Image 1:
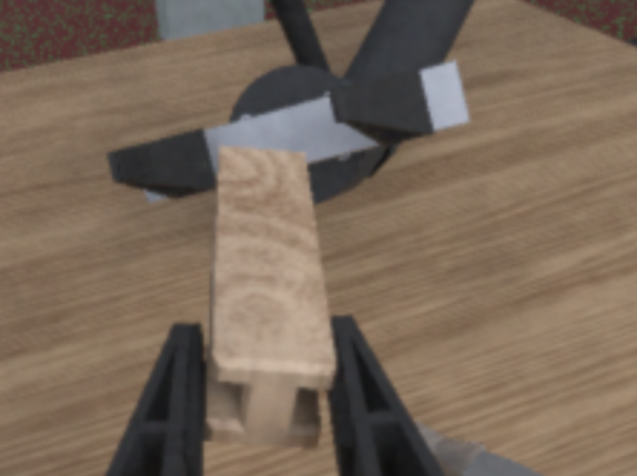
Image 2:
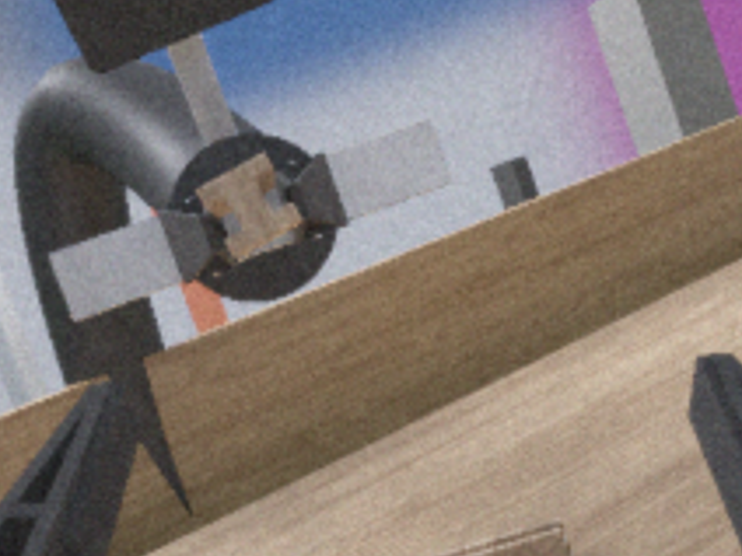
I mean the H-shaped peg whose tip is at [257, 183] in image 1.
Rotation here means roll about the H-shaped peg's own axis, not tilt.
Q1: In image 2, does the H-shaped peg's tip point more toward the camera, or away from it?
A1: toward
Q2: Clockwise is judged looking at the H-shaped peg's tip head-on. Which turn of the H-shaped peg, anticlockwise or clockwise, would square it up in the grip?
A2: clockwise
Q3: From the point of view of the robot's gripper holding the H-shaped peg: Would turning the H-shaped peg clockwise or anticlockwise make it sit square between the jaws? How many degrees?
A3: 9 deg anticlockwise
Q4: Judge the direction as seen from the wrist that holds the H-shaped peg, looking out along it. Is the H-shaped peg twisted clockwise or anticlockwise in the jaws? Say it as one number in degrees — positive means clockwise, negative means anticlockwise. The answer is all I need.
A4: +9
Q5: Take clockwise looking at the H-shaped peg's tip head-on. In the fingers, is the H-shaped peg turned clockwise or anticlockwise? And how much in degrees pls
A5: 9 deg anticlockwise
